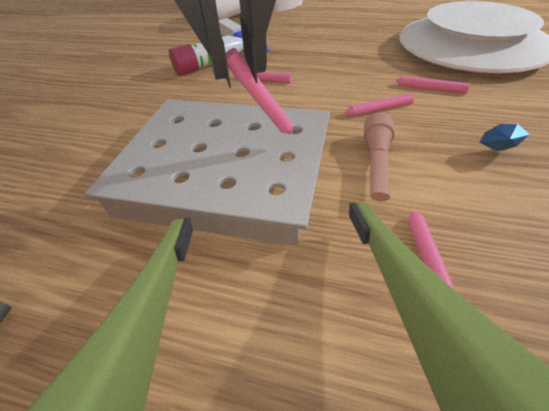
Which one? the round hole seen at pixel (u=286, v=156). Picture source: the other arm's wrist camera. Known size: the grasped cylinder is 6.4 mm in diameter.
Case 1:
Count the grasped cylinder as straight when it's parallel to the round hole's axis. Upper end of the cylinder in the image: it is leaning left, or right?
left

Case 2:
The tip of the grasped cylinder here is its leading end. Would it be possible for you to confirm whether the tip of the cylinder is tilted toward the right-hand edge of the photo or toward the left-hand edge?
It is tilted toward the right-hand edge.

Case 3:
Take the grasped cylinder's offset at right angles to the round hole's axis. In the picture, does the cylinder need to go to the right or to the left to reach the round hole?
It needs to go to the left.

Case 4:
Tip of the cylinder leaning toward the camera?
No

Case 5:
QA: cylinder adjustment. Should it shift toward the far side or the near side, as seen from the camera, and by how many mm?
Near side, 8 mm

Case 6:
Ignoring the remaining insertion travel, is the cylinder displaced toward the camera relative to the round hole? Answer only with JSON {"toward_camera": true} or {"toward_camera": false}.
{"toward_camera": false}

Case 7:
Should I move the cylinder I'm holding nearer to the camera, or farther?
I should move it nearer.
